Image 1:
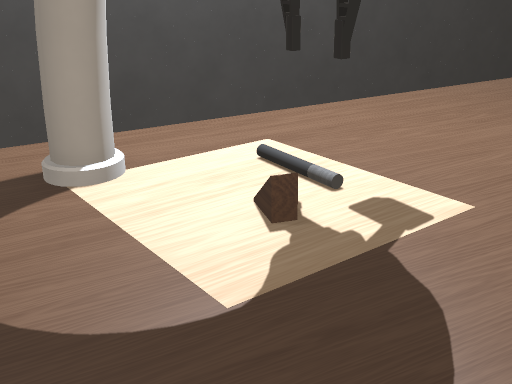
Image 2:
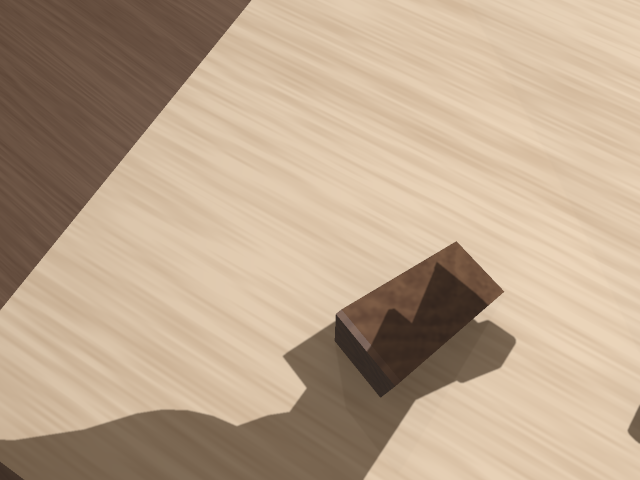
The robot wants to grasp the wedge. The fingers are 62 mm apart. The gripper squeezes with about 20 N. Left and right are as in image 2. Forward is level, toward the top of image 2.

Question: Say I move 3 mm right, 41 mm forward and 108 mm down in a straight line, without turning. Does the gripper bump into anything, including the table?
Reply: No.
